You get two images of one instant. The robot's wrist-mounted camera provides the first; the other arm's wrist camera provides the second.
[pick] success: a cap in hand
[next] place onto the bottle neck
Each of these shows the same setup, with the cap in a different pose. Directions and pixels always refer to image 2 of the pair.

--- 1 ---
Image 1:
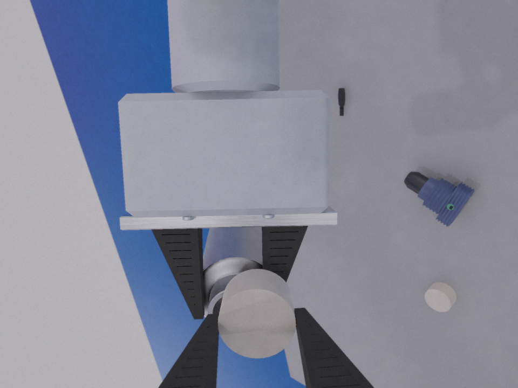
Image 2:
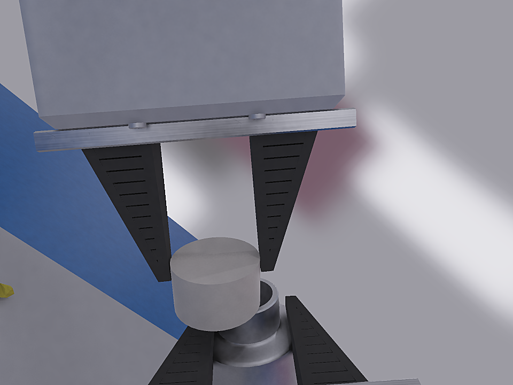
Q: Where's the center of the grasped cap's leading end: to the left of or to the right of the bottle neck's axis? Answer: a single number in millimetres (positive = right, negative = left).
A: -10.6

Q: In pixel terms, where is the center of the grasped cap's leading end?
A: (217, 301)

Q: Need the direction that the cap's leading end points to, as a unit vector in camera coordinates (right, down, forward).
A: [0.00, 0.93, 0.36]

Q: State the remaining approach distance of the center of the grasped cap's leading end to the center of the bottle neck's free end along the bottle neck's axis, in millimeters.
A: 2.8 mm

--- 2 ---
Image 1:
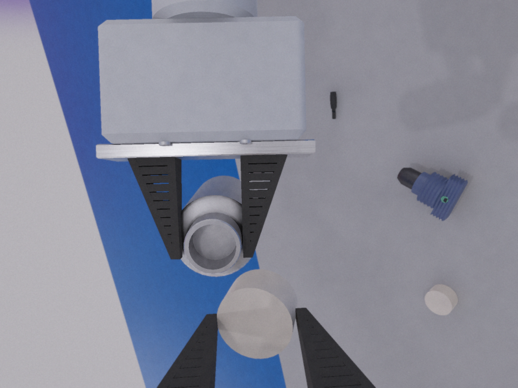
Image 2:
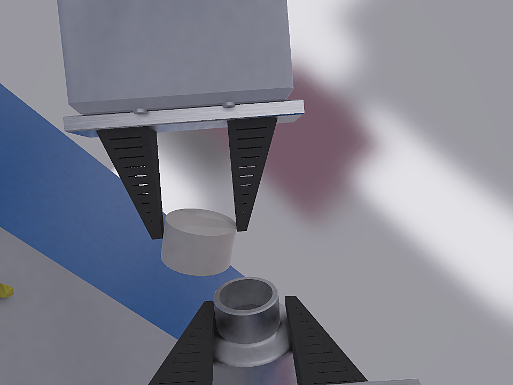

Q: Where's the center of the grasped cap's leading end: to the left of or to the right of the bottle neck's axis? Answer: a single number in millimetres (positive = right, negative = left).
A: -18.4

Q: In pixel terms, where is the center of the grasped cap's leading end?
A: (196, 258)

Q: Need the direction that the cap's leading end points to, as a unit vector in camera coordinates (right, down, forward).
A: [-0.18, 0.95, 0.27]

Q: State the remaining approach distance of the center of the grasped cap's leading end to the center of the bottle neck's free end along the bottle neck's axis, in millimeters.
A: 3.8 mm

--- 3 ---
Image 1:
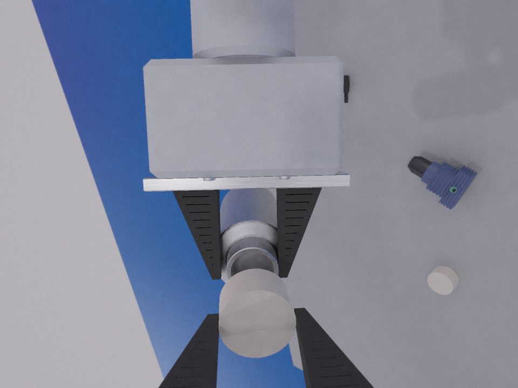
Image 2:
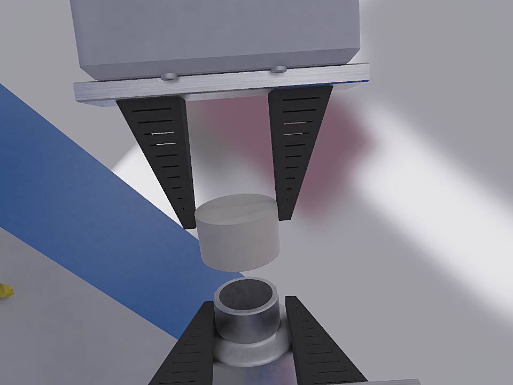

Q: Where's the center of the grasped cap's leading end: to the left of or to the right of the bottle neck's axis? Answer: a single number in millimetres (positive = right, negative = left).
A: -0.3

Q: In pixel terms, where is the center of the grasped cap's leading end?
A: (241, 251)

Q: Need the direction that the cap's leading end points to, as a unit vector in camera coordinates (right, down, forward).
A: [0.10, 0.94, 0.32]

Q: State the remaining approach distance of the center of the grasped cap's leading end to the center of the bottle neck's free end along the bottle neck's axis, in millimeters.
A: 15.4 mm

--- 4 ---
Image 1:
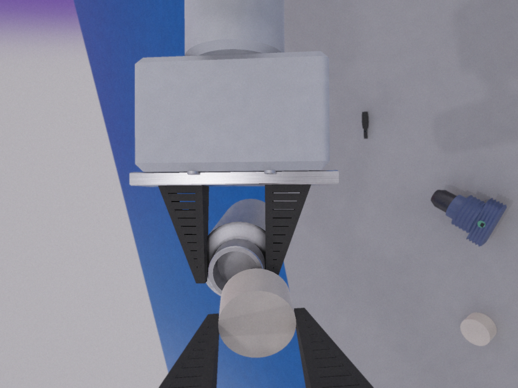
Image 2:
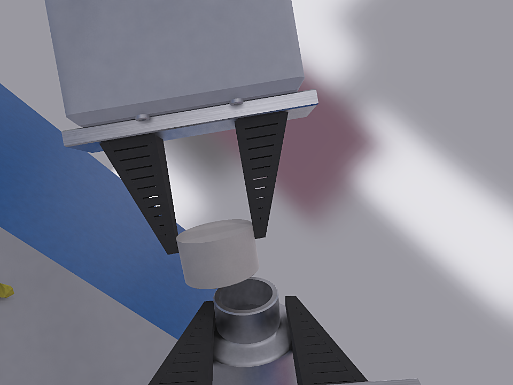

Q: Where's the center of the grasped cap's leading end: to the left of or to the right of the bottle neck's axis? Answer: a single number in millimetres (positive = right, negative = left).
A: -8.3

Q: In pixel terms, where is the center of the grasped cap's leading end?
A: (222, 272)

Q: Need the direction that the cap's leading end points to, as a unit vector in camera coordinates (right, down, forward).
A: [0.16, 0.97, 0.17]

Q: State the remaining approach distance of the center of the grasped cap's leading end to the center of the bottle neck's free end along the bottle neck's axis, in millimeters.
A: 3.9 mm
